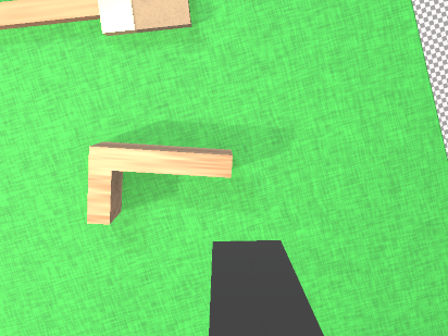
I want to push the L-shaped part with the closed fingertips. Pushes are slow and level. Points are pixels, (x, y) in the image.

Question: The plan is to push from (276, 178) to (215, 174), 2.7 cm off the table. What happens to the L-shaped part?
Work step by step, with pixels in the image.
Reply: In the image, it goes mostly left.
The center of mass is at (147, 168).
The push's line passes through the center of mass.
Pushing left, through the center of mass, slides it with almost no turn.
Answer: It slides along with almost no turn.
